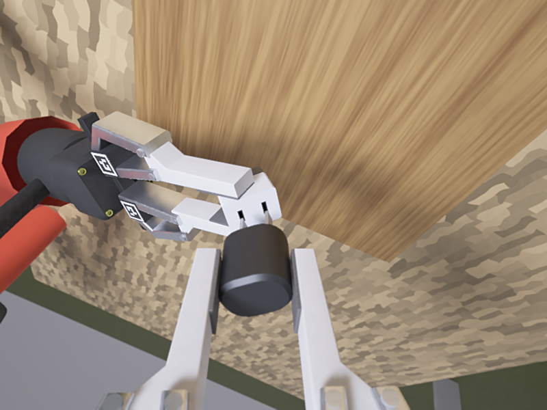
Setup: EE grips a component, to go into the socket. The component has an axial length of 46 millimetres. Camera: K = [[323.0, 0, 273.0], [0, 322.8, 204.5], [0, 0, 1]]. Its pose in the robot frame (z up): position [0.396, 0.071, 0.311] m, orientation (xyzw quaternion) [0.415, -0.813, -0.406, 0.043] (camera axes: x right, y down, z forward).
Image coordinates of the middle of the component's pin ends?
(256, 219)
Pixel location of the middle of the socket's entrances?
(253, 211)
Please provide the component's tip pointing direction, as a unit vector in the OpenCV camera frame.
[-0.04, -0.62, 0.78]
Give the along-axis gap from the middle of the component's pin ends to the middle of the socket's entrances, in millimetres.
9.7 mm
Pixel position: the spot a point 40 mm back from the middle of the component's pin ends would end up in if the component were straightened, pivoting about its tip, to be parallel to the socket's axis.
(285, 278)
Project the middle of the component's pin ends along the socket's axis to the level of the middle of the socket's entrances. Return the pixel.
(251, 208)
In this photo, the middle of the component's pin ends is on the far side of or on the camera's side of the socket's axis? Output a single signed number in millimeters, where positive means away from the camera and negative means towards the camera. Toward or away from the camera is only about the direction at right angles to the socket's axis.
-2.7
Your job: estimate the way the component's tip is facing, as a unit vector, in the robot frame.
[0.10, 0.31, -0.94]
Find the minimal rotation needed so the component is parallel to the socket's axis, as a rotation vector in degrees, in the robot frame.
[15, -8, -1]
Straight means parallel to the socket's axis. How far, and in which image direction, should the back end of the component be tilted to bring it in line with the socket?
17° to the right
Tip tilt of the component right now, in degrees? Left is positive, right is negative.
-17°
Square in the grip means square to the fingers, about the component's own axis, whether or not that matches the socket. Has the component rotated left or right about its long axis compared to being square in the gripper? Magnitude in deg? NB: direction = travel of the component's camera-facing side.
left, 22°
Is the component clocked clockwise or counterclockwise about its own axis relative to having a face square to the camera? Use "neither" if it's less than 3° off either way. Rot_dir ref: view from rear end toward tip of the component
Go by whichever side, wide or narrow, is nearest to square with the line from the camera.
counterclockwise
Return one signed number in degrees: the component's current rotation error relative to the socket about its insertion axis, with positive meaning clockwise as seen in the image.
-9
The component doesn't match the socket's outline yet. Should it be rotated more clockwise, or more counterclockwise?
It should be rotated more clockwise.
